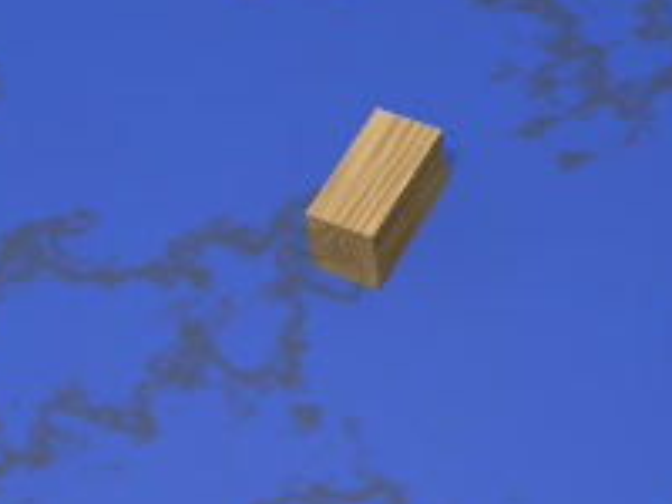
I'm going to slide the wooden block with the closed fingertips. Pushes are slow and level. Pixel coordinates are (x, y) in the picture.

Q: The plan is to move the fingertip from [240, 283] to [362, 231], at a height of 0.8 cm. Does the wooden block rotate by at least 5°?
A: Yes.
